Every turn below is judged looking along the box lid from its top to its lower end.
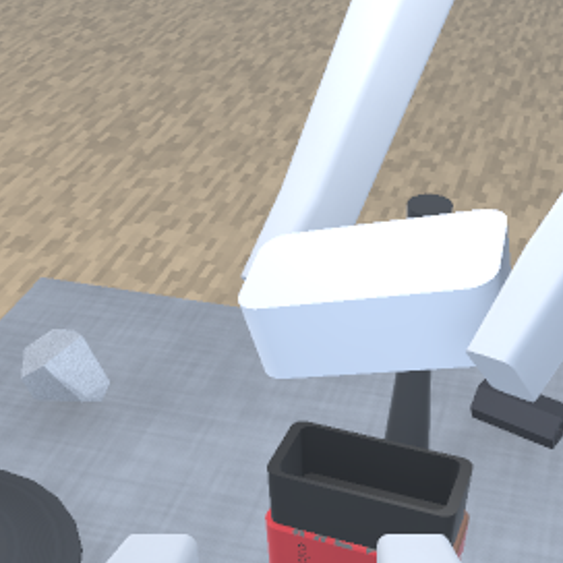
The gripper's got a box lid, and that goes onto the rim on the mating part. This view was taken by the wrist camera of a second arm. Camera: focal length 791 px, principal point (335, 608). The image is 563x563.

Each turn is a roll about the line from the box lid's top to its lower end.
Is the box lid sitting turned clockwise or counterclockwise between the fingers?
counterclockwise
